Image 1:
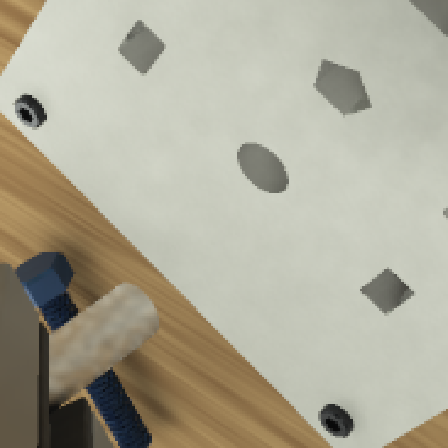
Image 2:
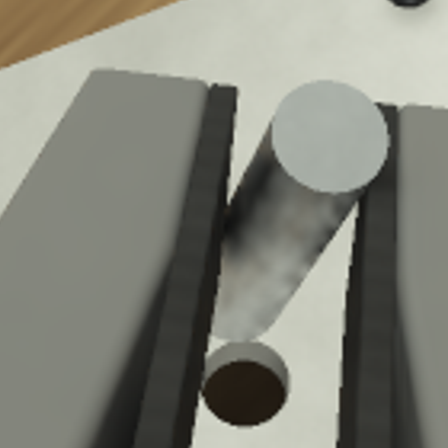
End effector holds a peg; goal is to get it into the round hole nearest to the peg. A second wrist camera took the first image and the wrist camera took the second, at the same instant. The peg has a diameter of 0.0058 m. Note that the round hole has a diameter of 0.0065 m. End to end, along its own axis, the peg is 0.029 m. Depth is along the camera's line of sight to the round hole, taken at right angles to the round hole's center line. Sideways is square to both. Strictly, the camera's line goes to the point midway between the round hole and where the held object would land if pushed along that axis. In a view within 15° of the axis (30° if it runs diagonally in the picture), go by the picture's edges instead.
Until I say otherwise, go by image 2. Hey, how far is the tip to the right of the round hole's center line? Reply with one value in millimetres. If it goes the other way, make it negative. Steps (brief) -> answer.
Tip at (235, 296), round hole at (245, 383)
Gap along the axis ≈ 22.4 mm
Pushed straight in, it lands at (231, 386)
Its miss has a component of 13.6 px to the left
Scale that way ≈ 13.97 px/mm
Offset = 13.6 / 13.97 = 1.0 mm
Answer: -1.0
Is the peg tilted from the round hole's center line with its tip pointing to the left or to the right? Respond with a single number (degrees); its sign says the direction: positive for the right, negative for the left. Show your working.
Tip at (235, 296)
20 mm back along its center line: (296, 193)
If it were straight, that would be at (240, 186)
The difference has a component of 56.3 px to the right
At about 19.03 px/mm, that's 56.3 / 19.03 = 3.0 mm
Its back end leans asin(3.0 / 20) = 9° that way, so its tip points to the left
Answer: -9
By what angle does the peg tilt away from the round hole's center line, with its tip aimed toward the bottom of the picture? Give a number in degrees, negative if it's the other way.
-1
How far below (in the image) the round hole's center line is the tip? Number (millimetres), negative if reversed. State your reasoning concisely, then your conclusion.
Tip at (235, 296), round hole at (245, 383)
Gap along the axis ≈ 22.4 mm
Pushed straight in, it lands at (231, 386)
Its miss has a component of 3.5 px toward the bottom of the picture
Scale that way ≈ 13.59 px/mm
Offset = 3.5 / 13.59 = 0.3 mm
Answer: 0.3
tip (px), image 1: (136, 309)
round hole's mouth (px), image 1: (262, 168)
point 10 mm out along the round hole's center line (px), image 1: (206, 225)
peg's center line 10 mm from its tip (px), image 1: (63, 363)
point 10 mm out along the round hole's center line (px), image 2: (247, 346)
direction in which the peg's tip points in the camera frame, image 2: [-0.20, 0.31, 0.93]
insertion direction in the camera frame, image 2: [-0.05, 0.33, 0.94]
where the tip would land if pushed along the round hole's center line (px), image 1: (268, 175)
